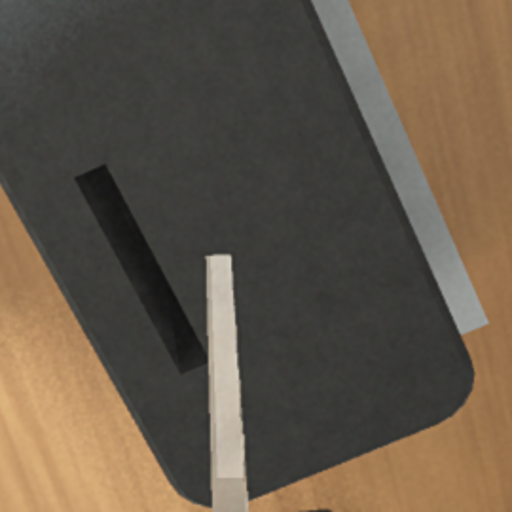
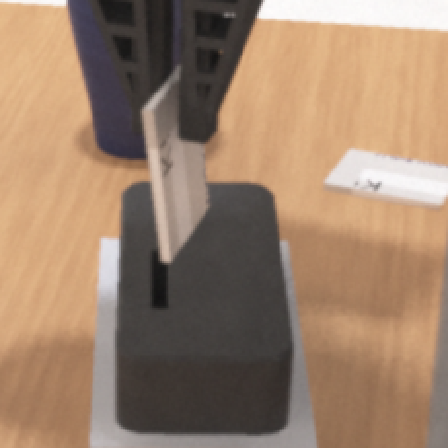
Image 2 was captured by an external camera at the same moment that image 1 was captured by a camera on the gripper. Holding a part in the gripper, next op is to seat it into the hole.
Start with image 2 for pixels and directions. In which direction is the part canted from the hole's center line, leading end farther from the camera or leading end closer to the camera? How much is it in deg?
1° farther
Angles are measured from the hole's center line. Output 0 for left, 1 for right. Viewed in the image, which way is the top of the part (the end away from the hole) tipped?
0
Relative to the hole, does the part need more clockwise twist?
No.
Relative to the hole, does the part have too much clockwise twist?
Yes.
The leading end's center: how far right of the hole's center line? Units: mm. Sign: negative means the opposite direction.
5.2
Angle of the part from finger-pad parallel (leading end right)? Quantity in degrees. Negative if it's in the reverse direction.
7
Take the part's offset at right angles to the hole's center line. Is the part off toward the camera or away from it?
toward
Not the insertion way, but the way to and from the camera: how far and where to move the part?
4.2 mm farther from the camera
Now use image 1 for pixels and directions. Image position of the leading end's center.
(226, 366)
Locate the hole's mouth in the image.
(144, 272)
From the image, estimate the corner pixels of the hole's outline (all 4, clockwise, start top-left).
(73, 177), (105, 163), (210, 362), (180, 374)
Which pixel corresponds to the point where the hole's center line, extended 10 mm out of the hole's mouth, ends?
(152, 335)
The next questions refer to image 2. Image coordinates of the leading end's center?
(186, 233)
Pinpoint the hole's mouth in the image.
(159, 278)
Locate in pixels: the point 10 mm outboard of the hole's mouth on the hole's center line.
(160, 235)
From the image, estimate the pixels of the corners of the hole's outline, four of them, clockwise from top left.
(151, 250), (167, 250), (168, 308), (151, 308)
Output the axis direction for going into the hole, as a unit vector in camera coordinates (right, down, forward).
[-0.01, 0.83, 0.56]
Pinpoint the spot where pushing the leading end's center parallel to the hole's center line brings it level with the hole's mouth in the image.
(184, 288)
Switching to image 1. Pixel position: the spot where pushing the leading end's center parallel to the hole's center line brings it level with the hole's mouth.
(208, 285)
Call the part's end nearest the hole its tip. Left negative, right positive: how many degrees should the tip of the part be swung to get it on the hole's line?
-7°
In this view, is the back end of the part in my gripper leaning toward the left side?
Yes
